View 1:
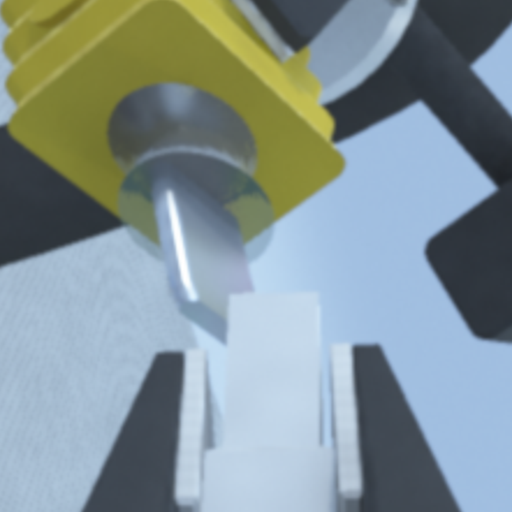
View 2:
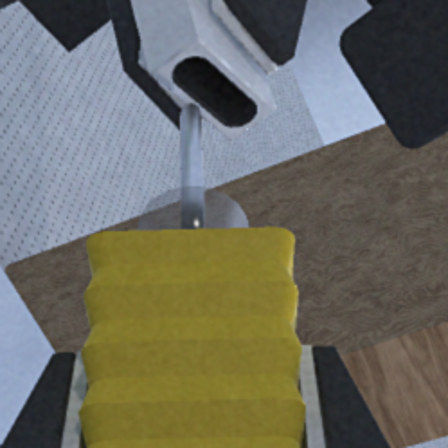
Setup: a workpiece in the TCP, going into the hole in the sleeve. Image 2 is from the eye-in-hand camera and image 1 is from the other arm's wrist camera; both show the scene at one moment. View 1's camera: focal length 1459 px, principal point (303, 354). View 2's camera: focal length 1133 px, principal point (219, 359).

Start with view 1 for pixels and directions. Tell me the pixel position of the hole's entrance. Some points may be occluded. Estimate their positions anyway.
(278, 354)
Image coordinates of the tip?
(221, 330)
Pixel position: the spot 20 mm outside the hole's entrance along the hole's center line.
(280, 222)
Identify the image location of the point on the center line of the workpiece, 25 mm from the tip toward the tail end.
(191, 183)
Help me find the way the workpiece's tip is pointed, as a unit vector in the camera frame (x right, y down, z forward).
[0.18, 0.72, -0.67]
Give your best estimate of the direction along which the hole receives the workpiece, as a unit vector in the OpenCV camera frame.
[0.00, 0.77, -0.63]
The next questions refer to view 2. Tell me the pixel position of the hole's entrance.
(215, 93)
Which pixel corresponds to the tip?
(192, 131)
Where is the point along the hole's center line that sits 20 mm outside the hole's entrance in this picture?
(244, 189)
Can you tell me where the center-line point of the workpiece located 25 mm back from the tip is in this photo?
(193, 266)
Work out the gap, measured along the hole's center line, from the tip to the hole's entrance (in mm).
2.6 mm
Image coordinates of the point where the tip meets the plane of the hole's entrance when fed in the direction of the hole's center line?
(188, 119)
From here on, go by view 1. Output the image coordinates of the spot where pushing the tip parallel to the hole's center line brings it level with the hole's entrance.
(220, 348)
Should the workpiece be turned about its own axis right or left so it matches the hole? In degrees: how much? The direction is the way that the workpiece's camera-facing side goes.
Right, 36°
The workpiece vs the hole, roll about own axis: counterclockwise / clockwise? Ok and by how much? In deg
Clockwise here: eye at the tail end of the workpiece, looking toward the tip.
Clockwise, 36°
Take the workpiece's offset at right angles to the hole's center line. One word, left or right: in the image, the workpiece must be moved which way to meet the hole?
right
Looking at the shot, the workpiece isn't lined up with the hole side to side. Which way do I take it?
Right
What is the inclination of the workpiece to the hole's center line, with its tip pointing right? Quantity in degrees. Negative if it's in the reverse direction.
+10
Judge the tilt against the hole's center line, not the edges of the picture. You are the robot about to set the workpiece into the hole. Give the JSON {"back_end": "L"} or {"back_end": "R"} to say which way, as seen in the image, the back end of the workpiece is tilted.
{"back_end": "L"}
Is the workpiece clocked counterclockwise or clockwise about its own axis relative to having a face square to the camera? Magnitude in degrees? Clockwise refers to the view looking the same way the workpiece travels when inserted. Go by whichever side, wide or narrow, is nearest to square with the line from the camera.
Clockwise, 32°
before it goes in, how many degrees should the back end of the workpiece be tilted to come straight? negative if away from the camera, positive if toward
+4°
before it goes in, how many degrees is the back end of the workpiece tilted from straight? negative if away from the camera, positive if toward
-4°
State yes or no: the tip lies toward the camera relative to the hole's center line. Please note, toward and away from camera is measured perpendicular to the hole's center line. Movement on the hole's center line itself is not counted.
Yes
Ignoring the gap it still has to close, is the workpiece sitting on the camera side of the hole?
Yes
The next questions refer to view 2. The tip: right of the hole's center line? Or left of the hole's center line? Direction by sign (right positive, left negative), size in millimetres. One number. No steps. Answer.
-5.1
